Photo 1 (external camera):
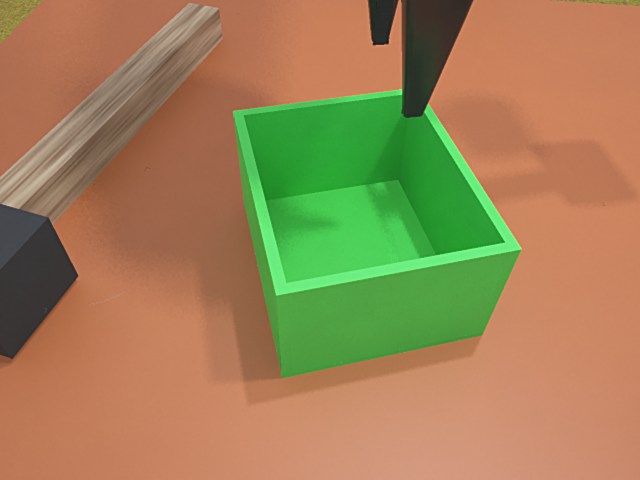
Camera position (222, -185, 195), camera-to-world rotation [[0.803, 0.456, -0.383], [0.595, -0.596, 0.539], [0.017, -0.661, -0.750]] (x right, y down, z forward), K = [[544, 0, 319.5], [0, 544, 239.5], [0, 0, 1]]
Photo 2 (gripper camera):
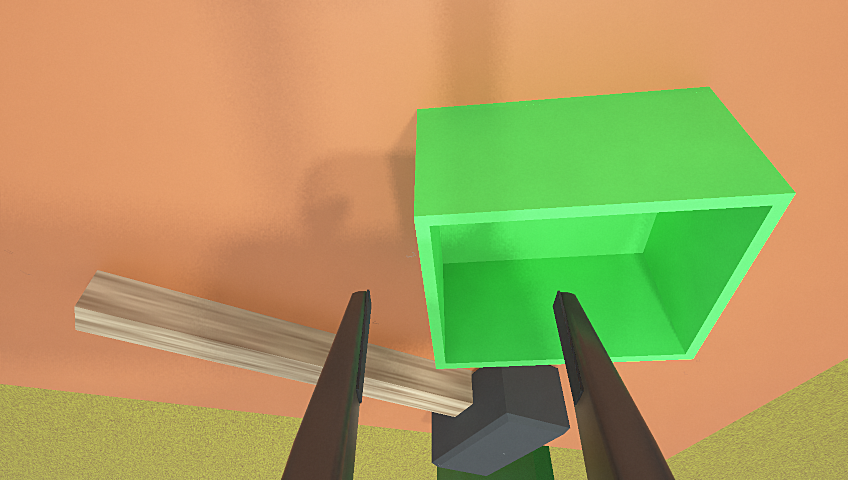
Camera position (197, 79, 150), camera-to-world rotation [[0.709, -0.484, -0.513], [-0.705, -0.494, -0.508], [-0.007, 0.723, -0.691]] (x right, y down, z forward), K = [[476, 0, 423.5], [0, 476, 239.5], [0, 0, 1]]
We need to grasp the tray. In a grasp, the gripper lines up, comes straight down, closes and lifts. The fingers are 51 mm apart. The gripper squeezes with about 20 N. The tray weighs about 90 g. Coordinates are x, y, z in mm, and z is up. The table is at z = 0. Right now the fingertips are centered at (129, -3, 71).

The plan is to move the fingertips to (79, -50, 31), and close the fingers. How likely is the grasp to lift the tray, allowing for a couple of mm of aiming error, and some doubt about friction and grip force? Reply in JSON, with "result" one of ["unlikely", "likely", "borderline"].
{"result": "unlikely"}

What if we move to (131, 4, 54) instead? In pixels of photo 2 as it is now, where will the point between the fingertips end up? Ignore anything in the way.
(448, 237)

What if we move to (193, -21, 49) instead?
(688, 156)
